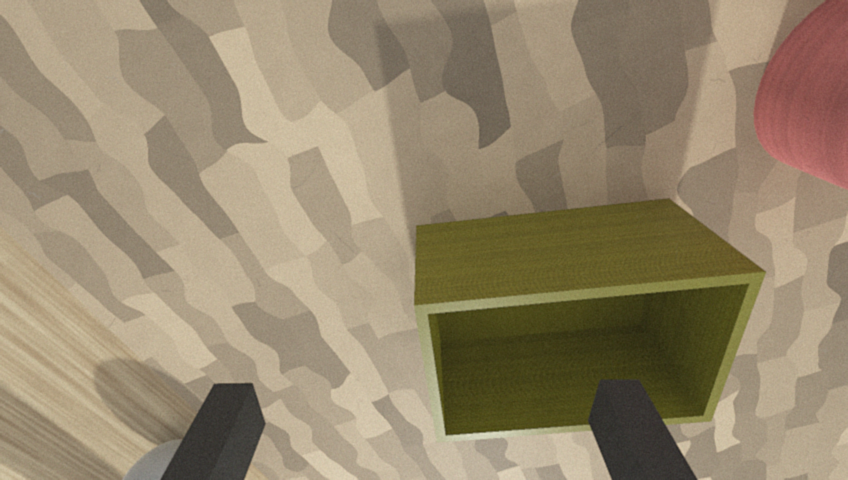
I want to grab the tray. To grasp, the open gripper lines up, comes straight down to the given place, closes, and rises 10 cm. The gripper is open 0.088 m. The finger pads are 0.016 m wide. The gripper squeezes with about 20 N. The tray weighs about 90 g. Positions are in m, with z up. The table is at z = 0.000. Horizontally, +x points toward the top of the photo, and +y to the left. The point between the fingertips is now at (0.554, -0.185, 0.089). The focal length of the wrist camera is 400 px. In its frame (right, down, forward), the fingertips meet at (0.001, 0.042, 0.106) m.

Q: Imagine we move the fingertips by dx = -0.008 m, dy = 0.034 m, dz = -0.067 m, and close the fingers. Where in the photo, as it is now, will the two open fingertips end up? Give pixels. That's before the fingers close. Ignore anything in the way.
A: (239, 279) and (448, 277)

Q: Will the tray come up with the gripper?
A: Yes

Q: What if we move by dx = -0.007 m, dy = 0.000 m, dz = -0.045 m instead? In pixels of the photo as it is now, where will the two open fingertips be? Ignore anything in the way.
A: (307, 311) and (543, 308)

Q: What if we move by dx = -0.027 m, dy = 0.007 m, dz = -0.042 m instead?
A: (295, 356) and (520, 354)

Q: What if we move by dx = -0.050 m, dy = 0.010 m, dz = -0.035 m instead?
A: (291, 410) and (509, 408)

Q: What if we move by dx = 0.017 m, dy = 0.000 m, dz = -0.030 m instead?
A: (284, 280) and (567, 277)

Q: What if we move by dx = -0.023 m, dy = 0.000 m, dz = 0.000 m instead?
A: (276, 452) and (575, 449)

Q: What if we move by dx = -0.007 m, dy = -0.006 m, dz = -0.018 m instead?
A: (304, 367) and (585, 364)
